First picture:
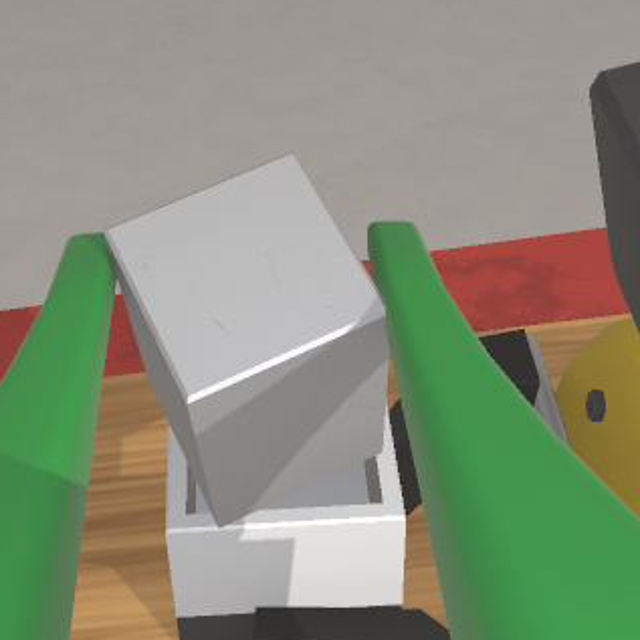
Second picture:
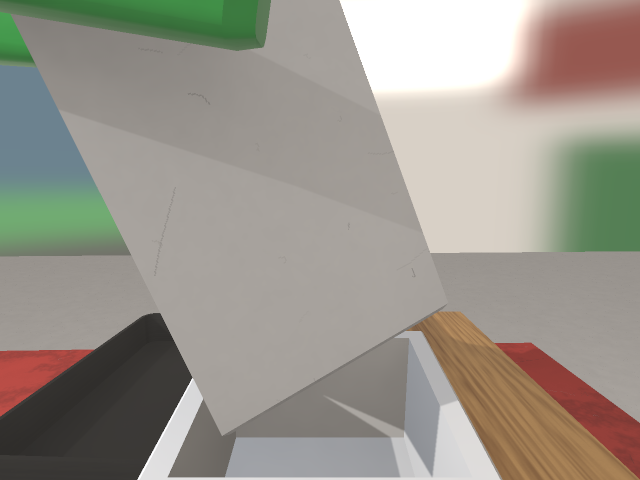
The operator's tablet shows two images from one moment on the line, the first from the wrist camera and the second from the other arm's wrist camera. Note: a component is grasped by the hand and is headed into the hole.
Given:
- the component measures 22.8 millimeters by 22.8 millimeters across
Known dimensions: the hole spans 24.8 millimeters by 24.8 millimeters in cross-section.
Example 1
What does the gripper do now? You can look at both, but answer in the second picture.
Swing the component's tail end 22 degrees right and 2 degrees to the near side, pivoting on its tip. Turn it 22 degrees clockwise, as seen from its tail end. Move the component 1.4 mm right and 2.1 mm to the near side. Then guide it straight in.

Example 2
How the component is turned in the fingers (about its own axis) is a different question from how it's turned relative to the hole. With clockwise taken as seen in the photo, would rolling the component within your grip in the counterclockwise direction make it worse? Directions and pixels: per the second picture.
Yes
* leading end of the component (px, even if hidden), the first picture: (263, 416)
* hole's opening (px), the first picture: (279, 439)
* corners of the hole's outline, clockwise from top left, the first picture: (187, 381), (363, 371), (383, 503), (186, 514)
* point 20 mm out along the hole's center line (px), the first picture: (274, 323)
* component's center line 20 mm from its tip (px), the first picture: (253, 346)
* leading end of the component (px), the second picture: (306, 334)
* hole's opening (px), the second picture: (319, 389)
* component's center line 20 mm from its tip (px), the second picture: (233, 165)
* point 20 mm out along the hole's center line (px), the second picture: (319, 209)
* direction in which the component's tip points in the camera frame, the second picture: [0.37, 0.91, 0.18]
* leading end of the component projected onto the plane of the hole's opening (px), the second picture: (307, 379)
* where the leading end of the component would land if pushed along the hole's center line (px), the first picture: (265, 447)

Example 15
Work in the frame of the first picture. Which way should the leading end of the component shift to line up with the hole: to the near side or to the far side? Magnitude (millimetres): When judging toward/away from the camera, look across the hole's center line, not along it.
far side, 1.5 mm

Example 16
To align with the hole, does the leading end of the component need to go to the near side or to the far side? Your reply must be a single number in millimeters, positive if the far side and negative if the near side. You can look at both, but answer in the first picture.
1.5
